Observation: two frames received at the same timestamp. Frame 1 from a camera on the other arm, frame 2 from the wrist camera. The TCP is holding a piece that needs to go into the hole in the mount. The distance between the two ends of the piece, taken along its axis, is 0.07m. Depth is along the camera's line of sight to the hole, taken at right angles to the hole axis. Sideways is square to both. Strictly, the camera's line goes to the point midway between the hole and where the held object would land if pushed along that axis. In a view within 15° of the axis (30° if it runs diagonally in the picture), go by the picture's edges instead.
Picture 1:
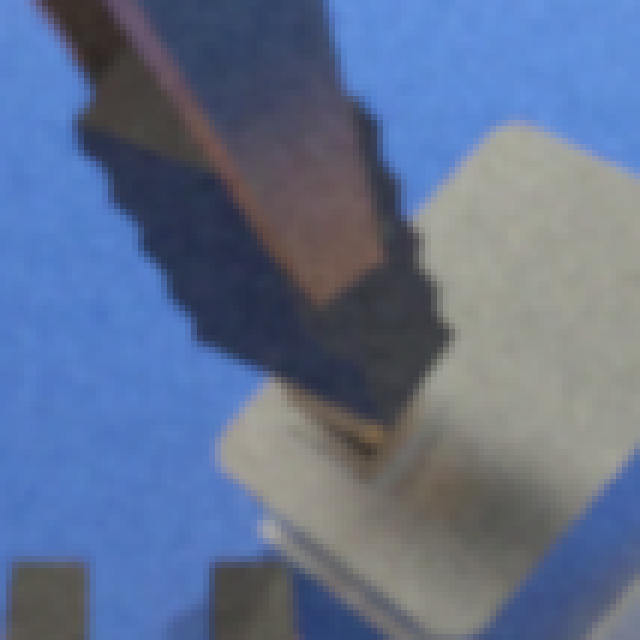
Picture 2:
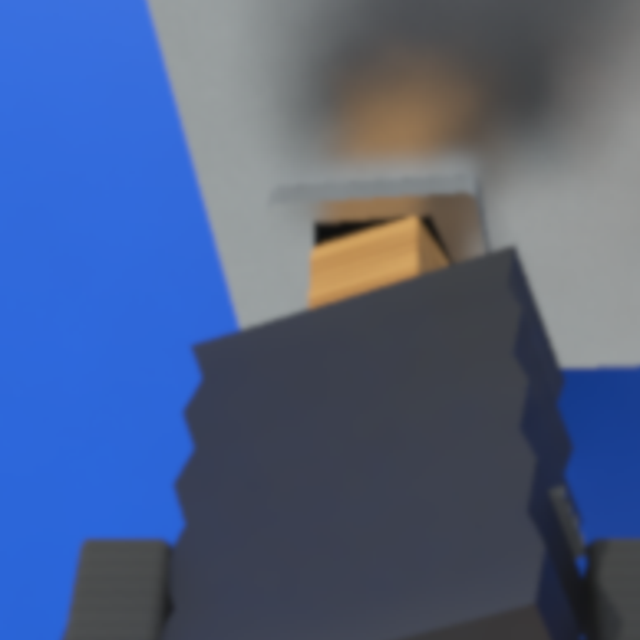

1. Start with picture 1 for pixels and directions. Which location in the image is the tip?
(352,401)

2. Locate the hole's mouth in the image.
(355,405)

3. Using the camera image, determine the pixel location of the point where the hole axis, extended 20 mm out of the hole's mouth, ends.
(301,335)

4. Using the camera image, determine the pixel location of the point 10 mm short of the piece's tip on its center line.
(336,367)

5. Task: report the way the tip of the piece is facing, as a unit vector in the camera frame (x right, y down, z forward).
[0.33, 0.40, 0.86]

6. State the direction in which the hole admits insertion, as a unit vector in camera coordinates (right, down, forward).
[0.48, 0.41, 0.77]

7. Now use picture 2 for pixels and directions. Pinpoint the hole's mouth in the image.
(380,259)

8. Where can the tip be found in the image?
(379,267)

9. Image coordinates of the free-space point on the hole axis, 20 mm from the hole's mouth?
(356,378)

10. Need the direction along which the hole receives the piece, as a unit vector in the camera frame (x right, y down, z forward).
[0.13, -0.74, 0.66]

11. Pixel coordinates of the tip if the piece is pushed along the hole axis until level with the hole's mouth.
(381,260)

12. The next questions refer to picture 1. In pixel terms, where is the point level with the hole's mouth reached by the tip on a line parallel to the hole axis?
(355,406)

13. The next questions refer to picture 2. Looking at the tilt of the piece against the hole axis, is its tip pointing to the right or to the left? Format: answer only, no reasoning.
left

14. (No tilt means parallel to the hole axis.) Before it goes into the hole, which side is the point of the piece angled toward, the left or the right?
It's angled toward the left.

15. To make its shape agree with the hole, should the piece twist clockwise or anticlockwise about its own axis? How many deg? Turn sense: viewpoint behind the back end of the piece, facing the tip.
clockwise, 11°

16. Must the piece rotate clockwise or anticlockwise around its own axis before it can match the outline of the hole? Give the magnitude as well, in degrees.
clockwise, 11°

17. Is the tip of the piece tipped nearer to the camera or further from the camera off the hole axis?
further

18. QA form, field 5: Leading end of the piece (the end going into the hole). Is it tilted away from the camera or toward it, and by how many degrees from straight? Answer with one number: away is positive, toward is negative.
7°

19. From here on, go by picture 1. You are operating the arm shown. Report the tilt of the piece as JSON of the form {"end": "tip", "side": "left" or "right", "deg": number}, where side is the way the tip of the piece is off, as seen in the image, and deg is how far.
{"end": "tip", "side": "left", "deg": 7}

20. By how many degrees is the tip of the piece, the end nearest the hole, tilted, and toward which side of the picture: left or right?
7° to the left
